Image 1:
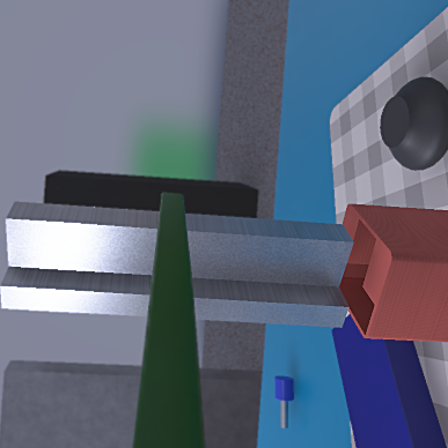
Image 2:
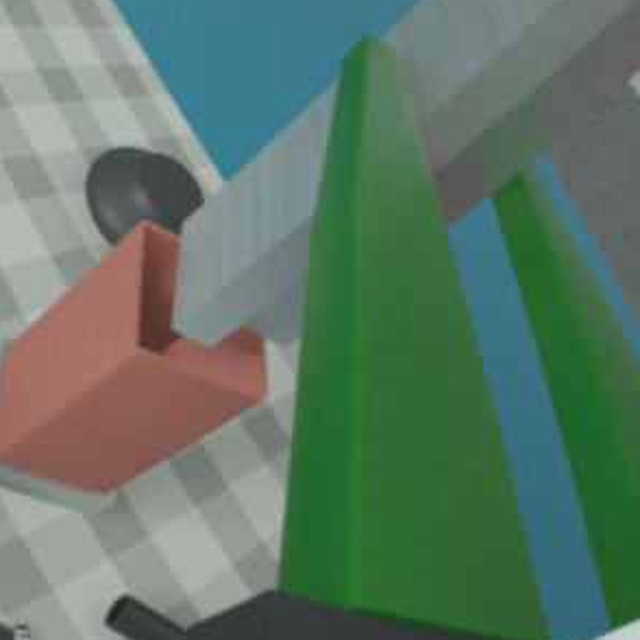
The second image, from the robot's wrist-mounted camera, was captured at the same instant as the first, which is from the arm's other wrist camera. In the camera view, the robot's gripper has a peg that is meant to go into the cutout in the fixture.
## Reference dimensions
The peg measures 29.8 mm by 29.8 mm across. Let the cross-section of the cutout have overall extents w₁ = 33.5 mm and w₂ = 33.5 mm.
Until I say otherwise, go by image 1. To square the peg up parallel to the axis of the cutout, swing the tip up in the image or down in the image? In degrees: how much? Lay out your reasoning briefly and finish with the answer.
Tip at (337, 266)
50 mm back along its center line: (202, 257)
If it were straight, that would be at (202, 258)
The difference has a component of 1.0 px up in the image
At about 2.85 px/mm, that's 1.0 / 2.85 = 0.4 mm
Its rear end leans asin(0.4 / 50) = 0° that way
Answer: 0°
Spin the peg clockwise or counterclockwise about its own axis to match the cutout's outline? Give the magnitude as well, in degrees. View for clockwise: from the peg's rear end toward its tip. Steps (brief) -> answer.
Across its tip, its midline runs from (327, 296) to (348, 233)
Matched to the cutout, that would run from (328, 298) to (347, 231)
So it's rolled about 5° clockwise
Answer: 5° counterclockwise
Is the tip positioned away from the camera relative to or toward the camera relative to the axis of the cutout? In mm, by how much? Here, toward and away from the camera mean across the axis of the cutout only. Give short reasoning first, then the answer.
Image 1: tip at (337, 266), cutout at (356, 267)
Image 2: tip at (232, 302), cutout at (202, 309)
Let g be the gap along the axis, d the offset away from image 1's camera, and s the offset downward in image 1
s ≈ 0.0 mm
In image 1 it looks 6.4 mm out along the axis: 0.9 g + 0.44 d = 6.4
In image 2 it looks 2.9 mm across the axis (down is positive): -0.96 d - 0.27 s = 2.9
Solving: g = 8.6 mm, d = -3.0 mm
Answer: 3.0 mm toward
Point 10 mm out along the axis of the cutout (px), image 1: (330, 265)
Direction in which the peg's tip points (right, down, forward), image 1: [1.00, 0.08, 0.05]
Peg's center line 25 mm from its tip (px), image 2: (309, 242)
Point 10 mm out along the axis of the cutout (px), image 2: (230, 287)
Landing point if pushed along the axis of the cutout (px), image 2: (209, 320)
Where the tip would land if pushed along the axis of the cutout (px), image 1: (360, 267)
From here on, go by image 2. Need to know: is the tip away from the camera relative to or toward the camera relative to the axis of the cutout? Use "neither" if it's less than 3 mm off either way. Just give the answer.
neither
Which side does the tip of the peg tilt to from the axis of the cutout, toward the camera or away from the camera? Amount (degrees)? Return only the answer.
1° toward
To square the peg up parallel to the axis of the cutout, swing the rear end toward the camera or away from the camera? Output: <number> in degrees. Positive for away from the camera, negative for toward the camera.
-1
